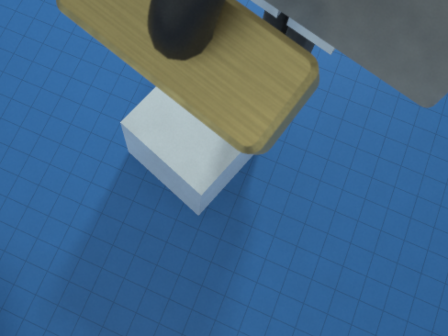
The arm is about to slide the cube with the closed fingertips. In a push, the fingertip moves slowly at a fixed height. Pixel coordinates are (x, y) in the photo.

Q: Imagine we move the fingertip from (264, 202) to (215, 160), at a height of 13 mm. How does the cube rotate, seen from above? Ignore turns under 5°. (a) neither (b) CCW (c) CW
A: a
